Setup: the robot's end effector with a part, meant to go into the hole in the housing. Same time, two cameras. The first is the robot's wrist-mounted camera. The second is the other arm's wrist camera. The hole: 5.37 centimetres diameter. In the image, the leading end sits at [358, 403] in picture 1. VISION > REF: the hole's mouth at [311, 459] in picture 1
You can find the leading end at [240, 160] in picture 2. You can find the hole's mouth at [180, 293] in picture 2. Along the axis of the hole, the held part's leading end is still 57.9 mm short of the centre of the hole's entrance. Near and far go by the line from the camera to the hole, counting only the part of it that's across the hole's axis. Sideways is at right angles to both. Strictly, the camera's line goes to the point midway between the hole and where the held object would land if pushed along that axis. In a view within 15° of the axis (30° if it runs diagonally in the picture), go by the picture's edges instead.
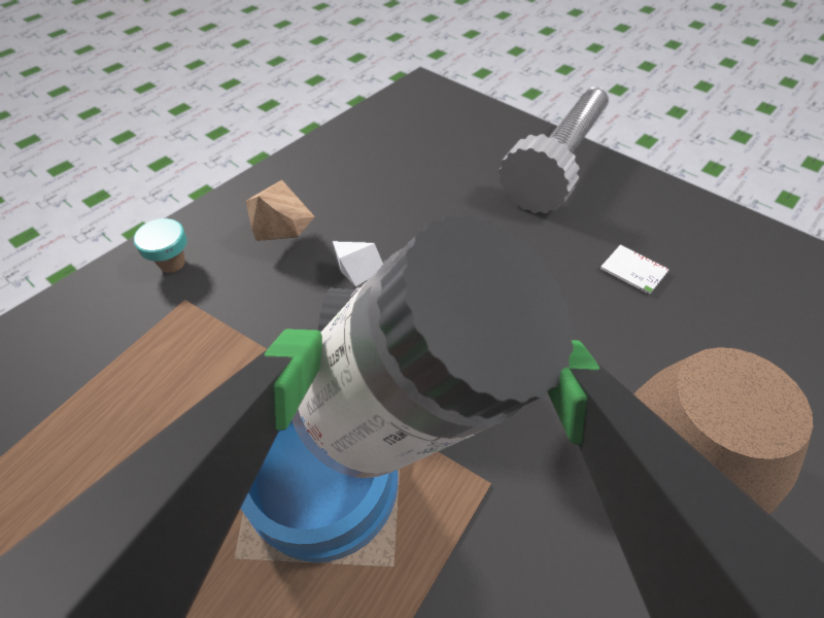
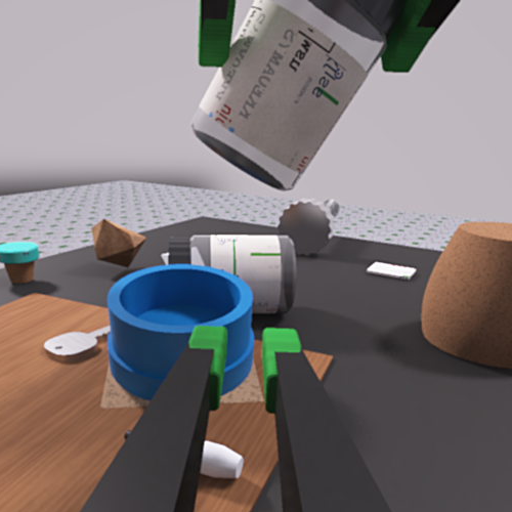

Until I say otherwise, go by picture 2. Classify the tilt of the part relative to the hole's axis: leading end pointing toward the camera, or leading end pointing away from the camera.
Toward
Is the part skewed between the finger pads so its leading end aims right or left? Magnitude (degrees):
Left, 29 degrees
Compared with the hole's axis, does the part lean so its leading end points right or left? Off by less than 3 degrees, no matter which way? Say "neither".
Left
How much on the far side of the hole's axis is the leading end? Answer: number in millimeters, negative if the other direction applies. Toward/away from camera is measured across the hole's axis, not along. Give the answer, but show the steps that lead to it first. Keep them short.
Picture 2: leading end at [240, 160], hole at [180, 293]
Picture 1: leading end at [358, 403], hole at [311, 459]
Let g be the gap along the axis, d the offset away from picture 2's camera, and s the offset to the right in picture 2
s ≈ 24.1 mm
In picture 2 it looks 52.0 mm out along the axis: 0.88 g + 0.47 d - 0.03 s = 52.0
In picture 1 it looks 20.8 mm across the axis (right is positive): 0.64 d + 0.77 s = 20.8
Solving: g = 58.0 mm, d = 3.5 mm
So: +3.5
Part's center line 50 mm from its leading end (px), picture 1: [440, 342]
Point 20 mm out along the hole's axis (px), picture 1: [302, 443]
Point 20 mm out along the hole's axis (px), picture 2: [180, 252]
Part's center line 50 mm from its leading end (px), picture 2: [315, 33]
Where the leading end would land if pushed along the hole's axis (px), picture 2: [234, 291]
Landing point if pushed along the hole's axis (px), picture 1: [371, 457]
